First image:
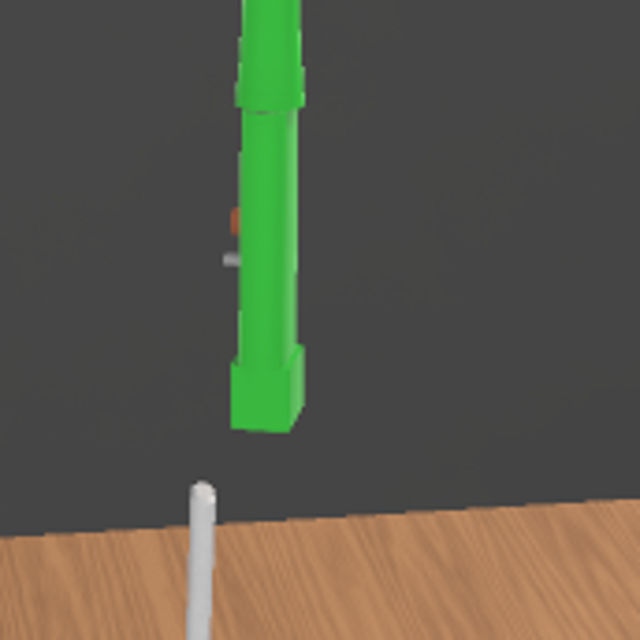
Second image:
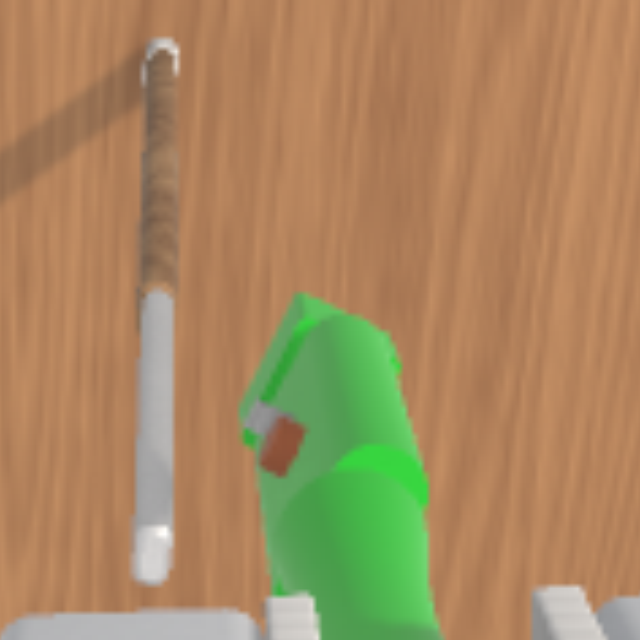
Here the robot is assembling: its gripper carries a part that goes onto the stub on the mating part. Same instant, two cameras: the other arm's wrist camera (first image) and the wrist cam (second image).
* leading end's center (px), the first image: [267, 418]
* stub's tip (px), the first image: [203, 490]
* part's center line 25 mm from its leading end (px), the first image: [268, 239]
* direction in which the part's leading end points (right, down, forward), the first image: [0.01, 0.94, 0.33]
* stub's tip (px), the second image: [152, 558]
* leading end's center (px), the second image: [314, 373]
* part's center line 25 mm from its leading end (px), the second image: [333, 463]
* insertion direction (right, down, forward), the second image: [-0.01, -0.50, 0.87]
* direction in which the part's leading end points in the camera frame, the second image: [-0.01, -0.38, 0.92]
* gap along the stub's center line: 1.2 mm
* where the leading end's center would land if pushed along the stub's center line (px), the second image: [313, 367]
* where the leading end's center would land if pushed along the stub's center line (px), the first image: [266, 426]

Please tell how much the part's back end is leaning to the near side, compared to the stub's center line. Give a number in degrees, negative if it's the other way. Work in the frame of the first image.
-7

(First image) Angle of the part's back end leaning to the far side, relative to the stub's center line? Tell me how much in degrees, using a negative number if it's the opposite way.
7

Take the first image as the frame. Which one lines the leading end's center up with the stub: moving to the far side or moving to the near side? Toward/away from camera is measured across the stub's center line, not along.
near side

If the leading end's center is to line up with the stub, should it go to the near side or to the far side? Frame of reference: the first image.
near side

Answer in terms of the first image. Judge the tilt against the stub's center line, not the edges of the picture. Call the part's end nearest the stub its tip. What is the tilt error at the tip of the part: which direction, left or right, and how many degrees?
Right, 2°

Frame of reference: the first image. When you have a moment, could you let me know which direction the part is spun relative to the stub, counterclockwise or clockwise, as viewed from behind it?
Clockwise

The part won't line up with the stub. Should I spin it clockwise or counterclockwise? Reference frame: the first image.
Spin it 19° counterclockwise.

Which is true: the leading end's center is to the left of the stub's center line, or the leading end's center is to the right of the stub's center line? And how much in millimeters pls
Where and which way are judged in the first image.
7.8 mm right
